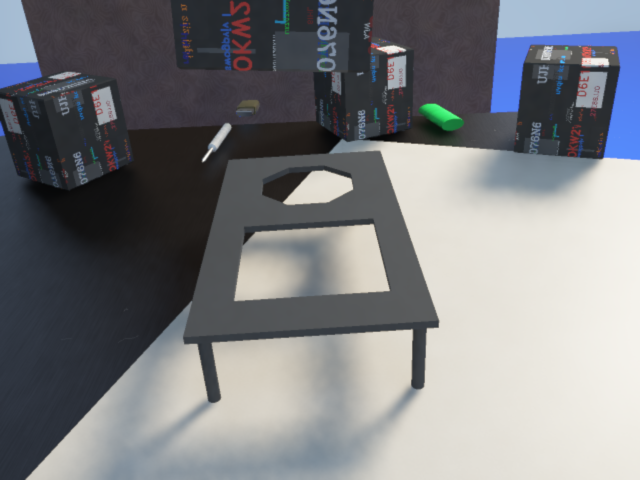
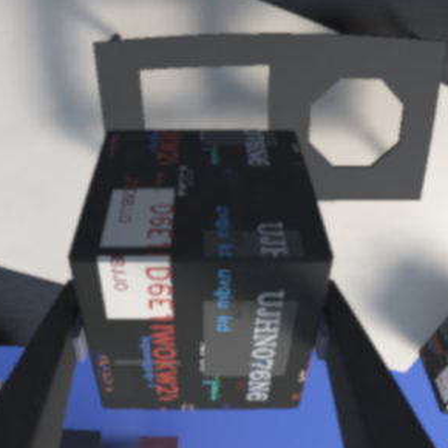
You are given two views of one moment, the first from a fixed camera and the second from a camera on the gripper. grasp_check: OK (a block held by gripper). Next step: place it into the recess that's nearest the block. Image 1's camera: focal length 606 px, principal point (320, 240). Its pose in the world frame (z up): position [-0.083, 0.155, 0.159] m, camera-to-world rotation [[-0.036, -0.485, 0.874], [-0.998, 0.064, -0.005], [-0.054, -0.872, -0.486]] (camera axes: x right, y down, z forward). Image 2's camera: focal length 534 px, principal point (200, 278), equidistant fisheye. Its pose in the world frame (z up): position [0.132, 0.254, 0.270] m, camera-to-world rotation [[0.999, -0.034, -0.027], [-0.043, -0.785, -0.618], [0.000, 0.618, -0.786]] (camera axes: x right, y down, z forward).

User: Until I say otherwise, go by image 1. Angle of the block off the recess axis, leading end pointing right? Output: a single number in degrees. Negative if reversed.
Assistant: -4

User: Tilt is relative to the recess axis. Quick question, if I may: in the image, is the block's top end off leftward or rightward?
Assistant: It is off 4° rightward.

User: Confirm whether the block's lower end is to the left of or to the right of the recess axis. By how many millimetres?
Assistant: 5.3 mm left

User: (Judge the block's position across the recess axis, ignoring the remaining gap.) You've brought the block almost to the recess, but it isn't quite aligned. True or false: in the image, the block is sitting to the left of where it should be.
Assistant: True

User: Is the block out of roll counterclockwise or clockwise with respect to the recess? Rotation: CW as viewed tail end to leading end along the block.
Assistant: Clockwise

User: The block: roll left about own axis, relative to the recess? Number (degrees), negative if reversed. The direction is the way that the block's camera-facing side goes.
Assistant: 2

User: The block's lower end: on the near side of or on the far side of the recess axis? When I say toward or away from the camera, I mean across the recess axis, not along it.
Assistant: Near side
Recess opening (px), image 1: (310, 255)
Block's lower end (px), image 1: (279, 51)
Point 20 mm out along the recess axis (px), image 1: (306, 211)
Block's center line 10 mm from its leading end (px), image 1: (279, 20)
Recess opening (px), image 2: (206, 126)
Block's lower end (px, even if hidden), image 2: (200, 204)
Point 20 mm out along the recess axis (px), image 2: (207, 143)
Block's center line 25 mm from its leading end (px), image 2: (200, 252)
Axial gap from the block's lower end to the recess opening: 82.5 mm
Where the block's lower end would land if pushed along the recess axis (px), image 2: (200, 116)
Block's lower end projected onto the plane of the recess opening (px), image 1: (297, 259)
